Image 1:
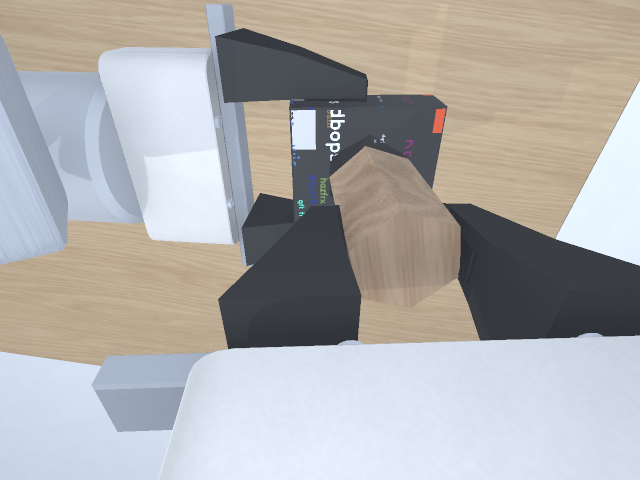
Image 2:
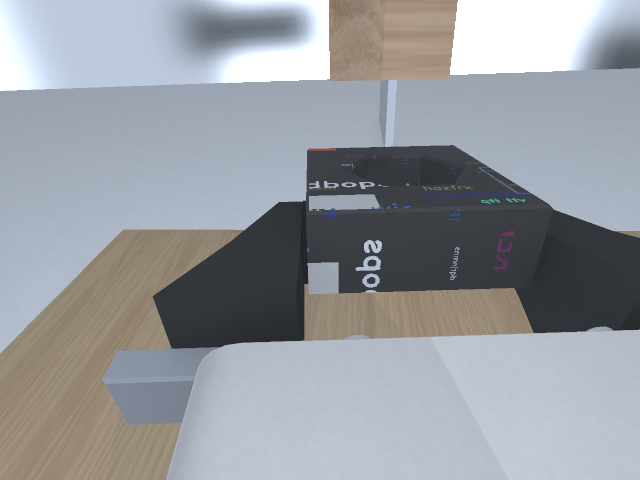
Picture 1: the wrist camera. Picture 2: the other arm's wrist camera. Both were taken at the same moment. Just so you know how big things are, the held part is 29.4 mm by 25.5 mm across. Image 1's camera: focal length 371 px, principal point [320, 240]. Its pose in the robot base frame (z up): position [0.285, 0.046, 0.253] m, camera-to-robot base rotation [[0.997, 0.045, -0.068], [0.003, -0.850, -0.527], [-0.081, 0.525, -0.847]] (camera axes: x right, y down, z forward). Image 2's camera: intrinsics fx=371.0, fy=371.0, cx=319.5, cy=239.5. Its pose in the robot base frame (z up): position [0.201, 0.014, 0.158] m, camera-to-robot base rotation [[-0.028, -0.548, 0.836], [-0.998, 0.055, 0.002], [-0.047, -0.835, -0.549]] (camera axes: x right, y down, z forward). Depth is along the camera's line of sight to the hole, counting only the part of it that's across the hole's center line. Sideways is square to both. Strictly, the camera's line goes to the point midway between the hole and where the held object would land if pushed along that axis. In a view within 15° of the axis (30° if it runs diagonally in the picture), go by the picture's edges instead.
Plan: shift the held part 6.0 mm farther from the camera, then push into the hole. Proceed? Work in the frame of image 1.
Not yet. Swing the held part's rear end 3° left, pivoting on its leading end. Twist it 12° clockwise, as seen from its rear end. Then make that move, and guide it straight in.
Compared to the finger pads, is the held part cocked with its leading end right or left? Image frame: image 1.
left
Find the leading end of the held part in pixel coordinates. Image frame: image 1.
[371, 188]
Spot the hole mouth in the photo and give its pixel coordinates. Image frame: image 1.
[367, 177]
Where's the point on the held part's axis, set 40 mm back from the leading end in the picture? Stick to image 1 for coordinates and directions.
[406, 262]
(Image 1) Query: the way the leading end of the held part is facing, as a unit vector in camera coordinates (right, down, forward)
[-0.09, -0.55, 0.83]
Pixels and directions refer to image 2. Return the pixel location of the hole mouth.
[405, 168]
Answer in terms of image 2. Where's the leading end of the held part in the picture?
[390, 79]
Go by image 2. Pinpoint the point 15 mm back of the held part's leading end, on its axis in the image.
[394, 3]
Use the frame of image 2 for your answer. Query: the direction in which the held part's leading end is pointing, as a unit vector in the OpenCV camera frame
[0.02, 0.92, 0.40]
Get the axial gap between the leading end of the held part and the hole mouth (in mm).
21.6 mm
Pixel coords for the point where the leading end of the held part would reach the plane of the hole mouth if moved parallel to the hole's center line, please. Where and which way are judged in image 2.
[385, 170]
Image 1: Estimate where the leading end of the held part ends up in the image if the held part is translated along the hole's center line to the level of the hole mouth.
[362, 163]
